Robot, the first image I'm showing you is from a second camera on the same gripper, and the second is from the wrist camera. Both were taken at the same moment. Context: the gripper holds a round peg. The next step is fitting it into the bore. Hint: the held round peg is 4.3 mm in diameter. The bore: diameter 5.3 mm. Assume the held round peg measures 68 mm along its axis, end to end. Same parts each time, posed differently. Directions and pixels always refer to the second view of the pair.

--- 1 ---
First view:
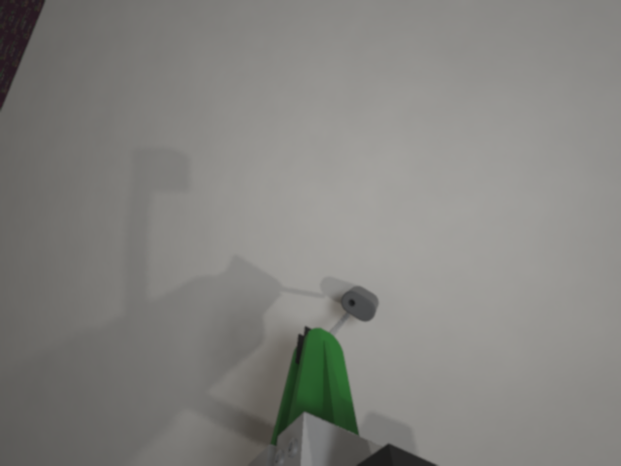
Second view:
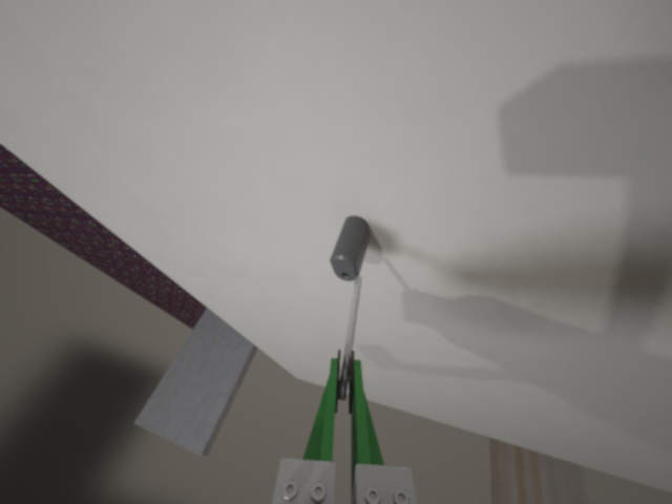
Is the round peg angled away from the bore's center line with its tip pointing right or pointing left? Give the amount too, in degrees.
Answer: left, 7°
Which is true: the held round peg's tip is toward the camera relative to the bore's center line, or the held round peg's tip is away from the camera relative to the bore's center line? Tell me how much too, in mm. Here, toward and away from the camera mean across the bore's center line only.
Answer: toward, 4.7 mm
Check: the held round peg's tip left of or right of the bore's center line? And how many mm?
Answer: right, 8.5 mm
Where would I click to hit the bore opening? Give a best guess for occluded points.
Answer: (345, 275)
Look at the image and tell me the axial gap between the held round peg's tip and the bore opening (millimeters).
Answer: 1.3 mm

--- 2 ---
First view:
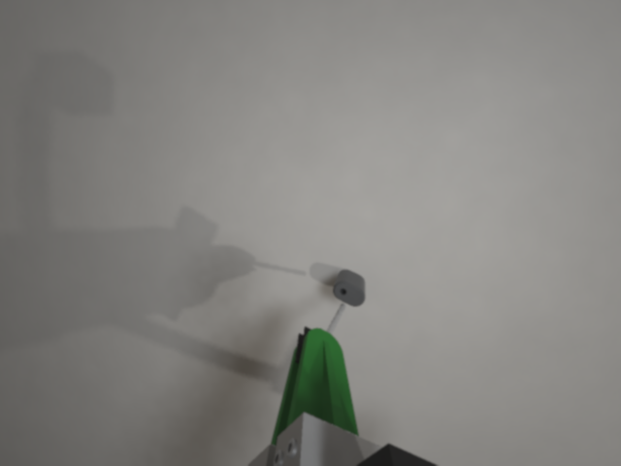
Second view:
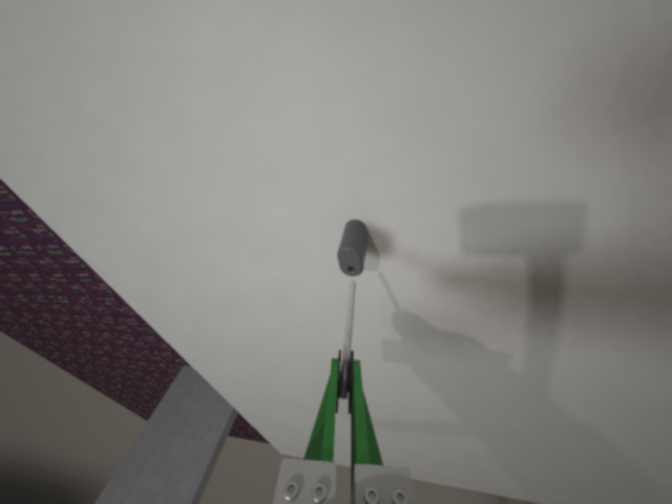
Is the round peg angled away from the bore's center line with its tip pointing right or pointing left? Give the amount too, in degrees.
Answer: left, 5°
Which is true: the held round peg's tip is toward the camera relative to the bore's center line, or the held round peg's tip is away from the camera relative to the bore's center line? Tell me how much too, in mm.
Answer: toward, 4.5 mm
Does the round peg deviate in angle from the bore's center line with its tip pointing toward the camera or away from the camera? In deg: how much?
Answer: toward, 6°
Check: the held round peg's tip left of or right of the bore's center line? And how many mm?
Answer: right, 2.7 mm
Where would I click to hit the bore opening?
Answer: (351, 269)
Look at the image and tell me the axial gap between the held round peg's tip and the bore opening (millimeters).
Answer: 15.7 mm

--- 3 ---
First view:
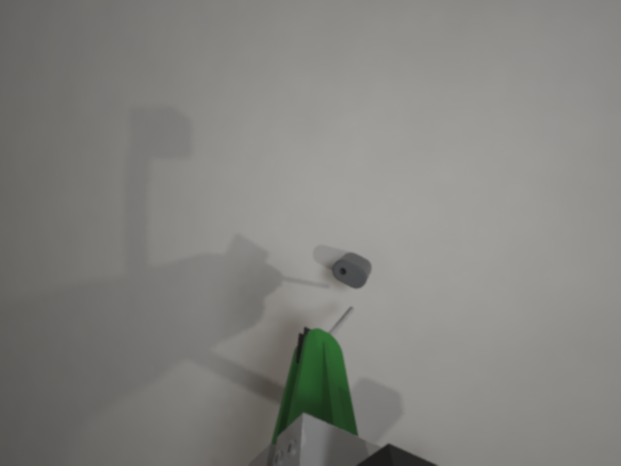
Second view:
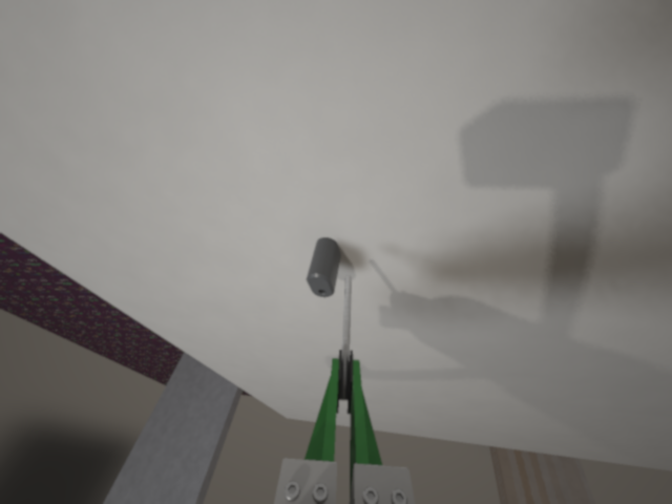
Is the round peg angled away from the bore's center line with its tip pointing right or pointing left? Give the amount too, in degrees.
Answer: left, 5°
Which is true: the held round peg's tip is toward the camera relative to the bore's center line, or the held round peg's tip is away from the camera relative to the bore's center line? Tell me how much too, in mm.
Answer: toward, 24.6 mm
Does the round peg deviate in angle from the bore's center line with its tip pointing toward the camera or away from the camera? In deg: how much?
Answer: toward, 5°
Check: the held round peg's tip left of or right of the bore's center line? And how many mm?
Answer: right, 15.5 mm
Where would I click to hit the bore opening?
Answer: (322, 292)
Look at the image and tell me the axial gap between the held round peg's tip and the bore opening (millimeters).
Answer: 0.9 mm

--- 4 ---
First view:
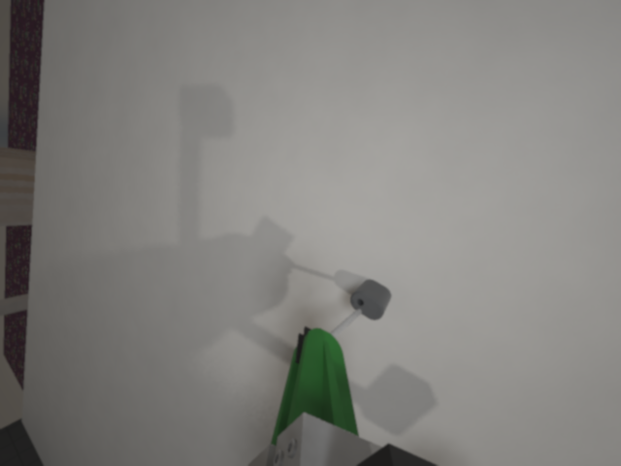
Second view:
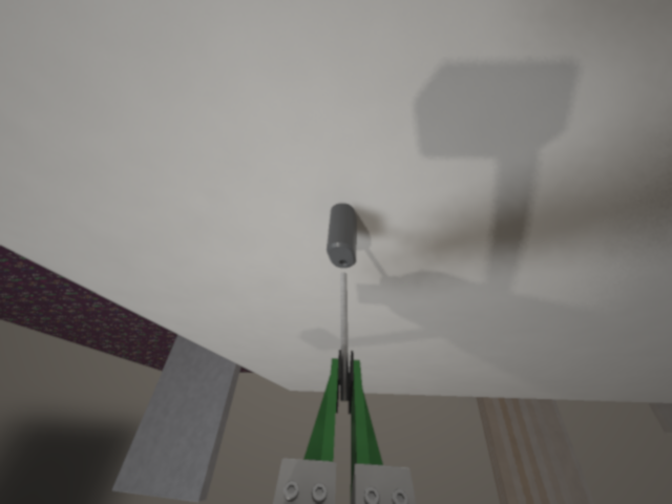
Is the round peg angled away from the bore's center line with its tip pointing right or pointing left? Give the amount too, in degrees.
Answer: left, 3°
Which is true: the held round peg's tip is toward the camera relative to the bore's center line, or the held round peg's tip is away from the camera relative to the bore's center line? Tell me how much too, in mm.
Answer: toward, 3.4 mm
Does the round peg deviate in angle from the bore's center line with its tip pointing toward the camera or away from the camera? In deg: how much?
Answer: toward, 5°
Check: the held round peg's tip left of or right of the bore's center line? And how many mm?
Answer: right, 0.4 mm
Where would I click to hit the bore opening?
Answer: (343, 262)
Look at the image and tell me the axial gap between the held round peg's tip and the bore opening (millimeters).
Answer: 10.5 mm
